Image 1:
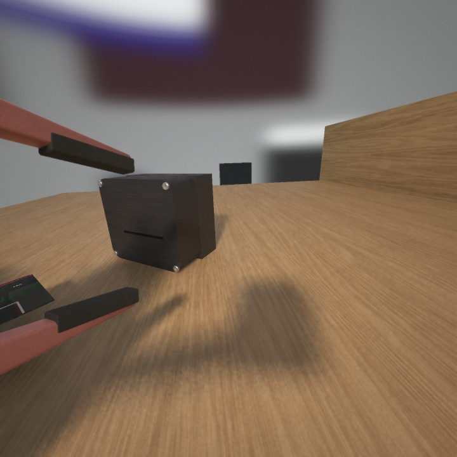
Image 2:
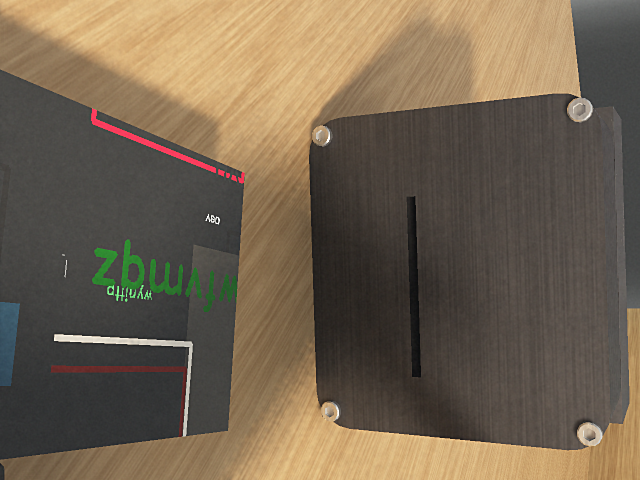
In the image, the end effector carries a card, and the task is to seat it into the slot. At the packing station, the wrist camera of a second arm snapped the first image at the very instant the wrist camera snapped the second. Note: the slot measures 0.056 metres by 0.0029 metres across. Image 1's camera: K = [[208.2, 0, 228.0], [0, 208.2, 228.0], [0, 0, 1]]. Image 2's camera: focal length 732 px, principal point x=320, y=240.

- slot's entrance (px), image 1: x=142, y=234
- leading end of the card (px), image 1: x=42, y=285
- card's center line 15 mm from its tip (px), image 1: x=12, y=297
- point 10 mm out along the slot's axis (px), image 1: x=134, y=238
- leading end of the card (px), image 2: x=235, y=298
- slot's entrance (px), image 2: x=413, y=286
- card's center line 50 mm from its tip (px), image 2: x=47, y=270
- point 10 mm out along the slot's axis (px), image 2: x=402, y=289
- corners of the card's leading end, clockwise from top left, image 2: x=241, y=179, x=244, y=179, x=229, y=423, x=225, y=423
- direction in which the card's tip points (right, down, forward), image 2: [0.46, 0.15, 0.87]
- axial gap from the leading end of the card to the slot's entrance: 86.1 mm
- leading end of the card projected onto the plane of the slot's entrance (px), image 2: x=386, y=274
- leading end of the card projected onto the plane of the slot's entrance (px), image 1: x=141, y=242

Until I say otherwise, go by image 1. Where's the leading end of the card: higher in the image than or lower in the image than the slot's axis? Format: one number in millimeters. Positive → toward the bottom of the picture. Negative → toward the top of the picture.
6.6

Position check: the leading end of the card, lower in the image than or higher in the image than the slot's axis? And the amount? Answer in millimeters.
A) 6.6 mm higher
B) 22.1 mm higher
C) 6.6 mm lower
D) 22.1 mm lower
C

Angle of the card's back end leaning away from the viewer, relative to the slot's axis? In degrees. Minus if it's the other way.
9.6

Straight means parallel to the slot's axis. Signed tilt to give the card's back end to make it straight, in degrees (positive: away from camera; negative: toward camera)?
-9.6°

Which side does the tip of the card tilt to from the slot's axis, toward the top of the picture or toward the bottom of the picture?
down

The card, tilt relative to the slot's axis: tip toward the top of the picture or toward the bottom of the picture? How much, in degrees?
down, 3.0°

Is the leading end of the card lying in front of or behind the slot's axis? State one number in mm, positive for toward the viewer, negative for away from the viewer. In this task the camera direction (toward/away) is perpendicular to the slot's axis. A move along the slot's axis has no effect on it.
-7.3

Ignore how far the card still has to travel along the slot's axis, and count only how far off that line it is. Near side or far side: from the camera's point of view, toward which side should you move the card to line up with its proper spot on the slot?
Near side
